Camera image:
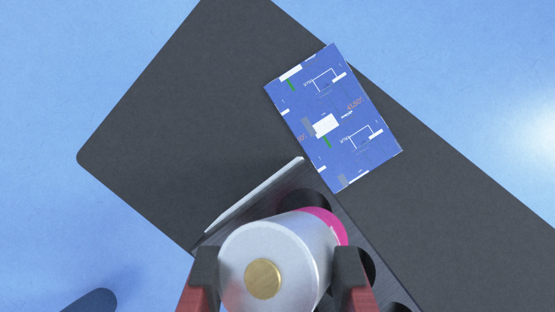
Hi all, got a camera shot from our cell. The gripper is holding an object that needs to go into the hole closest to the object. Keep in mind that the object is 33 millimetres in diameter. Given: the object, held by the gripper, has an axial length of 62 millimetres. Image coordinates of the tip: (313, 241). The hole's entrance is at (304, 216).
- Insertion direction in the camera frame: [0.00, 0.00, 1.00]

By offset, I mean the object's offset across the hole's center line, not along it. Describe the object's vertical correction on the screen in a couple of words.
Move it up

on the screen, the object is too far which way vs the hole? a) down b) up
a
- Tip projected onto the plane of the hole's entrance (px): (306, 223)

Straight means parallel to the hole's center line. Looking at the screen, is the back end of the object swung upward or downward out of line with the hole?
upward

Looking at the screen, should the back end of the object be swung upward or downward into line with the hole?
downward

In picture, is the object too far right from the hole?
Yes

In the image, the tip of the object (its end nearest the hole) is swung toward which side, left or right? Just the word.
right
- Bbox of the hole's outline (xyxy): [275, 188, 332, 245]
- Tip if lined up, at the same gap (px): (310, 232)
